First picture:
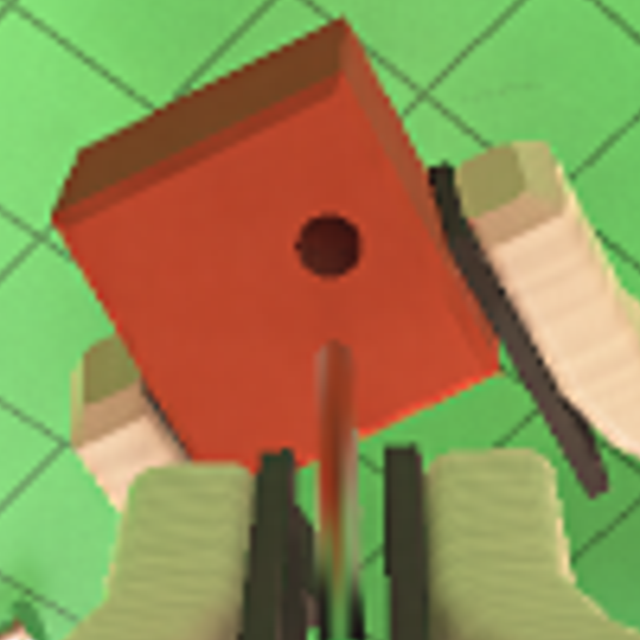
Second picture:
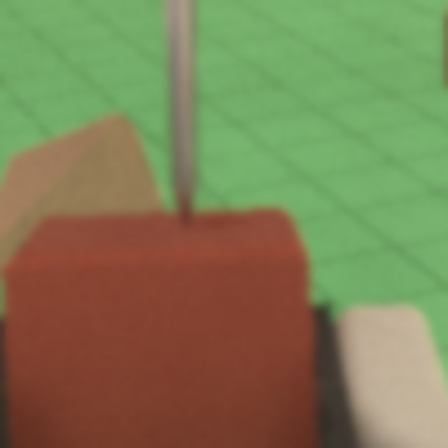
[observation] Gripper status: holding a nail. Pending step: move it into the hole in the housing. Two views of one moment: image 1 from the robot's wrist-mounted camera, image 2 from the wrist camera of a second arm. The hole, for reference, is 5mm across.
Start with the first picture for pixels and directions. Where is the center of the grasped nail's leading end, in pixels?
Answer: (334, 340)

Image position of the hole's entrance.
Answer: (329, 246)

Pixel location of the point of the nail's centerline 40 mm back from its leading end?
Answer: (339, 574)

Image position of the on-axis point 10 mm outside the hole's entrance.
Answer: (326, 290)

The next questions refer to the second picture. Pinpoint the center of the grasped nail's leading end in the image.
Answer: (185, 231)

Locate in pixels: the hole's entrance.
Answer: (221, 221)

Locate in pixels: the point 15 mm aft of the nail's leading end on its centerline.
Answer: (181, 53)

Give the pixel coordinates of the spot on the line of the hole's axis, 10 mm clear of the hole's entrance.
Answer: (216, 108)

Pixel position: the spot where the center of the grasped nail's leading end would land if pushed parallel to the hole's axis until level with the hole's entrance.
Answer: (185, 233)

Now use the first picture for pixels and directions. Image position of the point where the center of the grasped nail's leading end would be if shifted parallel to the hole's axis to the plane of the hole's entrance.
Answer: (334, 339)

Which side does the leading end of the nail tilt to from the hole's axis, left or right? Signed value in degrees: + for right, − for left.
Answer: -1

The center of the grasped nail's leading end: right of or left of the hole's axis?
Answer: Right

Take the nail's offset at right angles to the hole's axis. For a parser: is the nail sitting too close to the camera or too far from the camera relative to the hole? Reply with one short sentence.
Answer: It is too far from the camera.
